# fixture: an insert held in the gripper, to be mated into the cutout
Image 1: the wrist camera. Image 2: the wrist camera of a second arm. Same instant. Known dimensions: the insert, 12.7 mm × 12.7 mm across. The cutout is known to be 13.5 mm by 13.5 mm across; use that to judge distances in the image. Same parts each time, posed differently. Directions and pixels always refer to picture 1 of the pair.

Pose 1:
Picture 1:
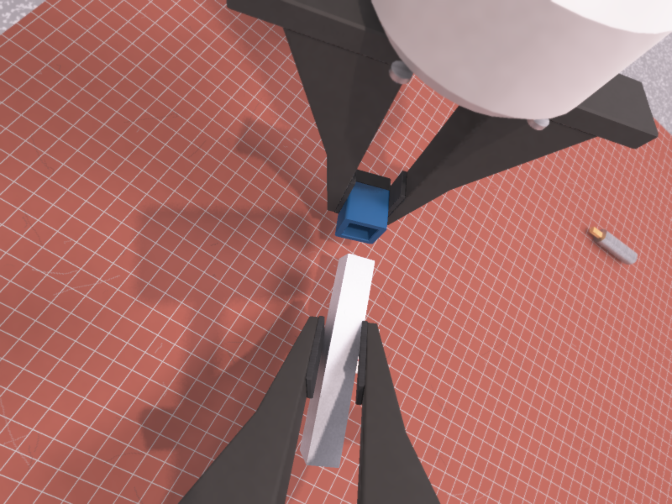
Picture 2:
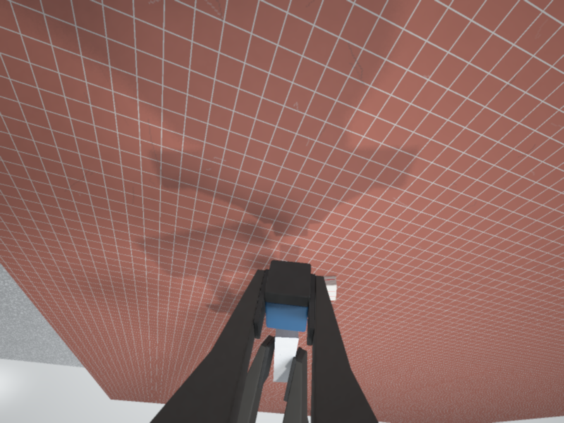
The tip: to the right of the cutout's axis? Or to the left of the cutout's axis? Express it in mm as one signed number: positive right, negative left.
0.0
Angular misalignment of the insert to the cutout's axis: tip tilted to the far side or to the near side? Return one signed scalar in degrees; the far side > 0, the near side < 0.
-6
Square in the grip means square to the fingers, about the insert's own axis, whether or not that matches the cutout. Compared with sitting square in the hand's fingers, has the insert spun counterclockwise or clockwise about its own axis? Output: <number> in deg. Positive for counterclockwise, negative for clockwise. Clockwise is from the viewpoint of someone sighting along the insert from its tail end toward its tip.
-22
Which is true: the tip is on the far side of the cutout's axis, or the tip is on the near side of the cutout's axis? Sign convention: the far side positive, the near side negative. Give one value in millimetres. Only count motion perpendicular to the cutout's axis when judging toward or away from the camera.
0.2
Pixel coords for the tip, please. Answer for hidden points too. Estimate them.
[356, 259]

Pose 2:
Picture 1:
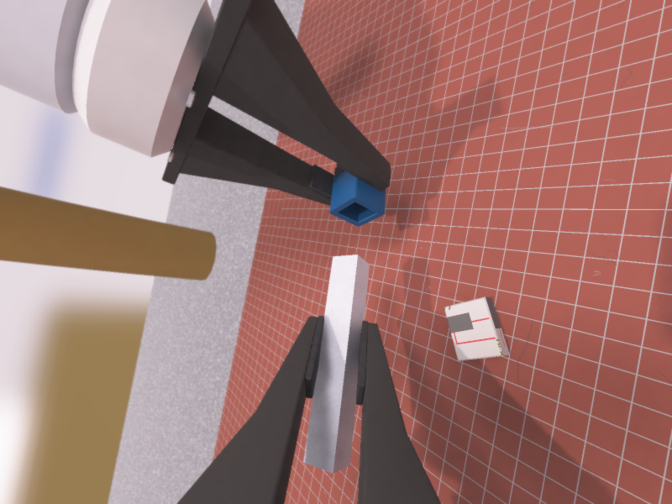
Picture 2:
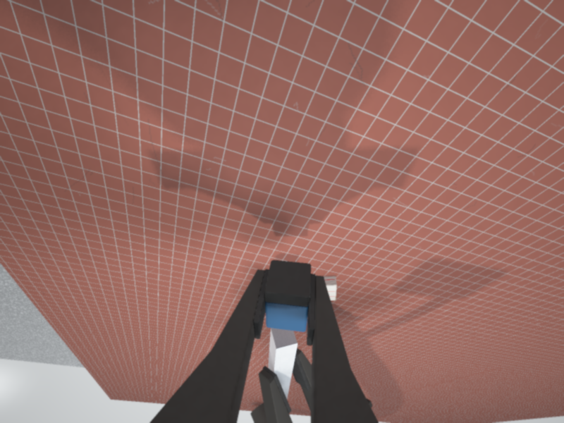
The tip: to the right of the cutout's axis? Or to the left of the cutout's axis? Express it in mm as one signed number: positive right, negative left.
-0.7
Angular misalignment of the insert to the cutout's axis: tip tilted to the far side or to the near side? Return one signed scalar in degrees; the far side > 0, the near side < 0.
-2
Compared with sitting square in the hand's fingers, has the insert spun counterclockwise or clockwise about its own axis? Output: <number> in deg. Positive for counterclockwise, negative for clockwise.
27
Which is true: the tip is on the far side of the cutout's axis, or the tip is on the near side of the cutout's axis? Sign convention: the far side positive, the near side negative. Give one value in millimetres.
1.5
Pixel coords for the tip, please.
[351, 260]

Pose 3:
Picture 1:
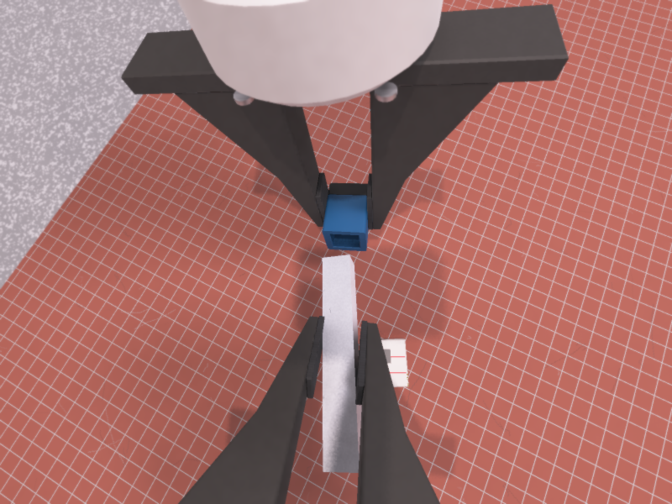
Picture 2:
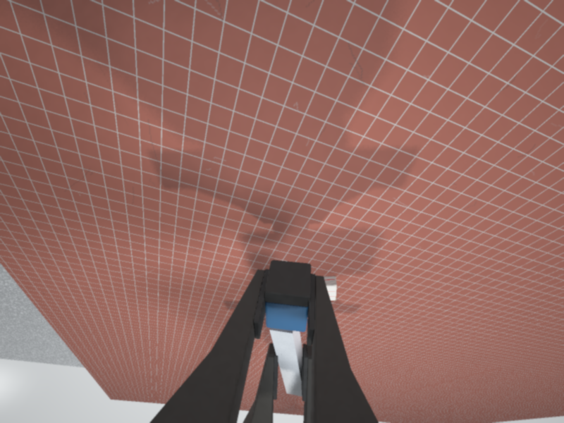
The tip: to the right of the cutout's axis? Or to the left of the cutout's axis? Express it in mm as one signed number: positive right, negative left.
-2.0
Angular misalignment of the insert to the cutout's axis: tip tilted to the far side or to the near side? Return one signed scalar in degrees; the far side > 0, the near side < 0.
1
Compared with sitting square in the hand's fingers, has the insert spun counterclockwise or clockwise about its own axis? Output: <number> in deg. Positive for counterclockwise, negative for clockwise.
11
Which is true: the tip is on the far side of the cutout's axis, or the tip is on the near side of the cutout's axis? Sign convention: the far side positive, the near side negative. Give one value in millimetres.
1.2
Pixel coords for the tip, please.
[338, 261]

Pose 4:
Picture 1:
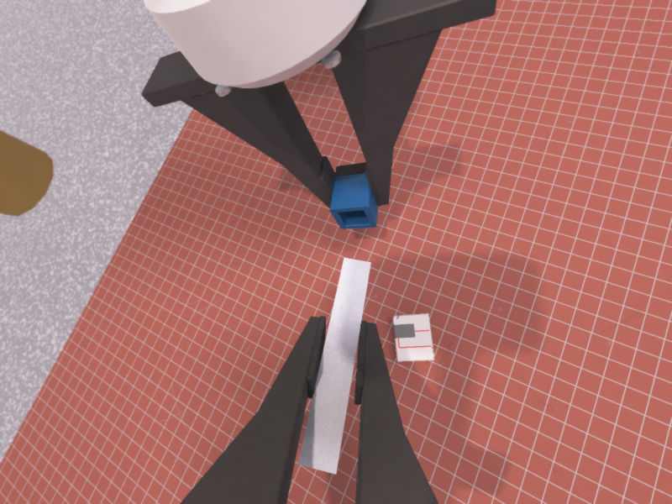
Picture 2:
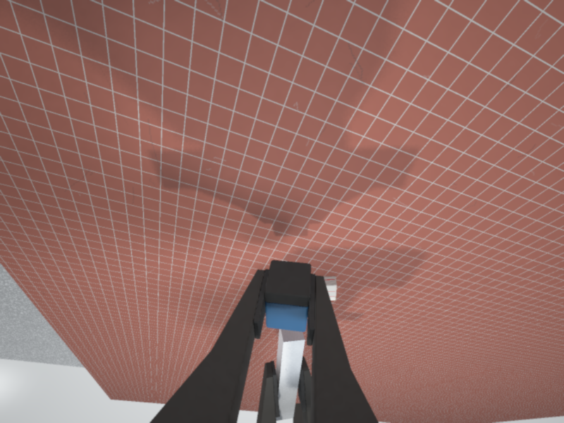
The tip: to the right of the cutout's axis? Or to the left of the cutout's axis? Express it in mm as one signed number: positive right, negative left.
3.9
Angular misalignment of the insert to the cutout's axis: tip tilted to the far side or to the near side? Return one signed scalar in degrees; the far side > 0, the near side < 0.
9
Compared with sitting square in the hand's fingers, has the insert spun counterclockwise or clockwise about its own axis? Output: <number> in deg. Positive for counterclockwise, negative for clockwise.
0
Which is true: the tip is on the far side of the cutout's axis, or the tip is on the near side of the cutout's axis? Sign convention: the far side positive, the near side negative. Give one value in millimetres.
2.6
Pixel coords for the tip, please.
[356, 266]
